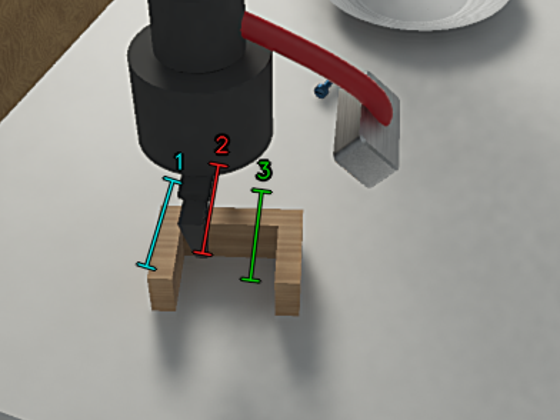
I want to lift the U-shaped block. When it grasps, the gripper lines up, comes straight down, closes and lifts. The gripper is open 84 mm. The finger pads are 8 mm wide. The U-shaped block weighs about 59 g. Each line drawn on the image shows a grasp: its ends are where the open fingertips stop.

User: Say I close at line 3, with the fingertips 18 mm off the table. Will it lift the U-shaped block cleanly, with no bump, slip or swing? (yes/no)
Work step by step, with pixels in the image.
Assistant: Open fingertips: [250, 280] and [261, 191]
Way in: clear.
The fingers overlap it by 13 mm from their tips.
Width at the pads: 15 mm
Once gripped, the pads press on it head-on.
Weight: about 59 g
Center of mass: [229, 250], 24 mm horizontally from the middle of where it's gripped
The pads can hold that.
Answer: yes
